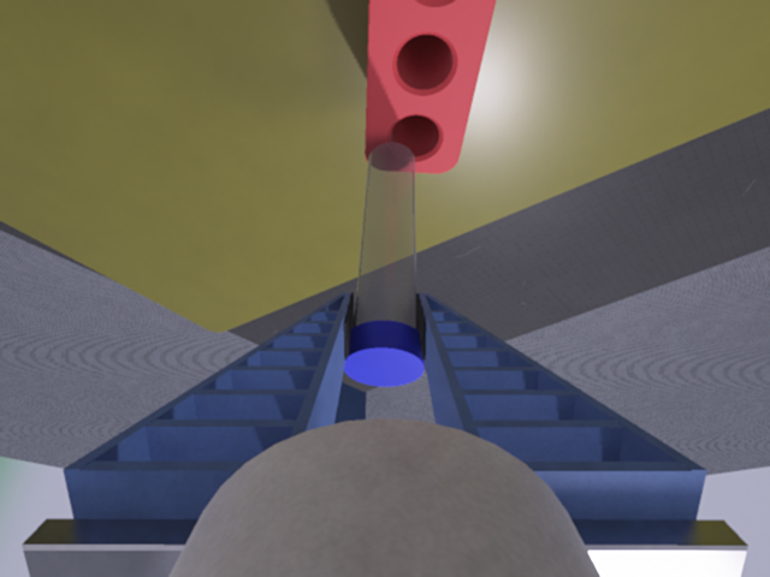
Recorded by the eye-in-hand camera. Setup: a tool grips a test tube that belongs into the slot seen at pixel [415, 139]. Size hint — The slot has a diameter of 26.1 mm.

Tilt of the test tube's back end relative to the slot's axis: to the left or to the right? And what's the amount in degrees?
1° left
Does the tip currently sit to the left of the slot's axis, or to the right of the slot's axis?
left
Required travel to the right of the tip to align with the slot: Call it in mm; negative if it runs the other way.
12.8
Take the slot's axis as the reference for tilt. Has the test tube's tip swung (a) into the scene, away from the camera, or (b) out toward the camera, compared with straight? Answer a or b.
a
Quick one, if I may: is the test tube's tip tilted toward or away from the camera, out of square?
Away
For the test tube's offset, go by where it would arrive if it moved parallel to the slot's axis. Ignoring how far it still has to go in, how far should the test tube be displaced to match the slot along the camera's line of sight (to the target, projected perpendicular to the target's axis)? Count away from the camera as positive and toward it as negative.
-11.6 mm
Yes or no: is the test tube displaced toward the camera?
No
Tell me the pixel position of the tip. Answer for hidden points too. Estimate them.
(391, 161)
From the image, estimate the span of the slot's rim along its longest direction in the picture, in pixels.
49
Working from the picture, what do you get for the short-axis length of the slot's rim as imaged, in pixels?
41
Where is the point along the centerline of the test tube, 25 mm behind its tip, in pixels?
(390, 191)
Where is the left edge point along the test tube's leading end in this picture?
(370, 161)
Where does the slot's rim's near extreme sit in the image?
(415, 117)
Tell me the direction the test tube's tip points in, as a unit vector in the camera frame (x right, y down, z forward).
[0.03, -0.79, 0.61]
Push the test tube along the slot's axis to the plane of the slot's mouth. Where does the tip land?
(391, 157)
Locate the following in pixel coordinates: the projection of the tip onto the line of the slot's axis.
(415, 142)
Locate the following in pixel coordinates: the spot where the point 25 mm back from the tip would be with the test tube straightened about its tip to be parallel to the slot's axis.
(391, 192)
